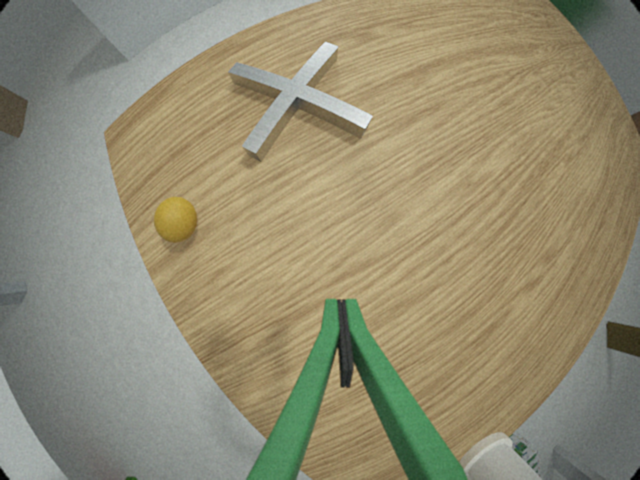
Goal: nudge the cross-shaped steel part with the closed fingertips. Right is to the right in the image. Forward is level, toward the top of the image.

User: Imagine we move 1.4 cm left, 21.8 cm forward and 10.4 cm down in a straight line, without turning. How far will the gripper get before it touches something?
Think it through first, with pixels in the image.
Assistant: Path of the gripper's tip: (340, 309) to (314, 72)
Height above the table: 10.9 cm to 0.4 cm
After 19.4 cm, a finger hits the cross-shaped steel part at (323, 96).
Answer: About 19.4 cm
